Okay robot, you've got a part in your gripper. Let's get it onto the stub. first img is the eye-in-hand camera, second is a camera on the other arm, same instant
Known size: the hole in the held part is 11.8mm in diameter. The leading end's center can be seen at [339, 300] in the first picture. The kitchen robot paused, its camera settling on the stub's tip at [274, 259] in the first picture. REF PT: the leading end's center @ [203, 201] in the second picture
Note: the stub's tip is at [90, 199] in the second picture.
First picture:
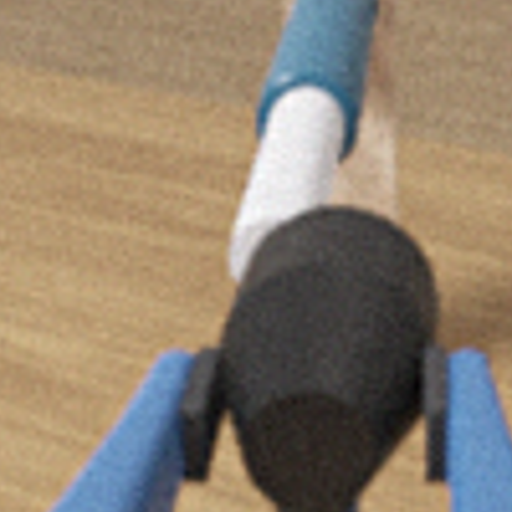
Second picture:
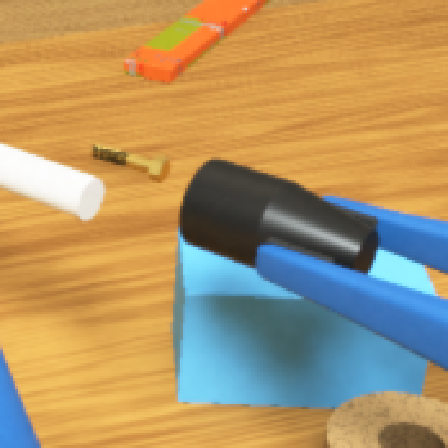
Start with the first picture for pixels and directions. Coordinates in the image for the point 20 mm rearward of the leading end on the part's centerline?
[326, 368]

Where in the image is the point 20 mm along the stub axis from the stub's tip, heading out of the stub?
[260, 317]

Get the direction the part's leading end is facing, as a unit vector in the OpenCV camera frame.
[0.02, -0.38, 0.92]

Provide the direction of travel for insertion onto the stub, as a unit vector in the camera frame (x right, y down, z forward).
[0.00, -0.40, 0.92]

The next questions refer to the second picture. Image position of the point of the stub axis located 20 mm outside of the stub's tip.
[160, 224]

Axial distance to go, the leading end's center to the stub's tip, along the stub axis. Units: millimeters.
26 mm

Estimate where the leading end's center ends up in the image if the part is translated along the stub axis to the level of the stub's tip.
[112, 170]

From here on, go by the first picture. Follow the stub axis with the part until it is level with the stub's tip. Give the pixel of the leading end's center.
[349, 225]

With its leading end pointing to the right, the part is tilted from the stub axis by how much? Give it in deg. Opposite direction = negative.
1

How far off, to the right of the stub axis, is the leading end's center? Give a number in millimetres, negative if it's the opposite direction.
8

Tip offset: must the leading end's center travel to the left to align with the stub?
yes

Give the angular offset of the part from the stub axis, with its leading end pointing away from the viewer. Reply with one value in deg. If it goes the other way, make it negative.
1

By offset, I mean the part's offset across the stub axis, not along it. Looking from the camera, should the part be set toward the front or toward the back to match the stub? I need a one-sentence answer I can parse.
It should be set toward the back.
